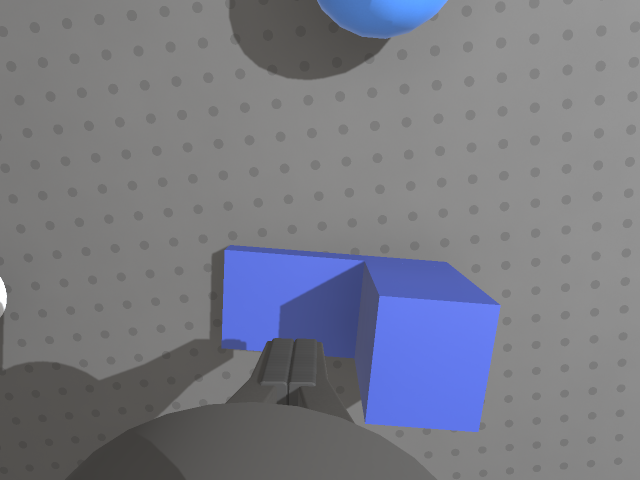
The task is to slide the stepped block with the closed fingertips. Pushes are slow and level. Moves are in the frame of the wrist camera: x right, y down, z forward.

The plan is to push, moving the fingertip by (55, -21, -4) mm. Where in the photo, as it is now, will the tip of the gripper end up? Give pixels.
(423, 306)

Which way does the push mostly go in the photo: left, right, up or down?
right

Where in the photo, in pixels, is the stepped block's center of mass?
(382, 323)

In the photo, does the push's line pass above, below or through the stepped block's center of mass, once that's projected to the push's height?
Above it

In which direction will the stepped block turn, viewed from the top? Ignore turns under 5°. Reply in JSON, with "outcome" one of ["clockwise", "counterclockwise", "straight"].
{"outcome": "clockwise"}

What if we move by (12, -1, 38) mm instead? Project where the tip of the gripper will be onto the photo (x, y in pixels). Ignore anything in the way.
(322, 330)

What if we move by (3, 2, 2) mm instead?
(302, 354)
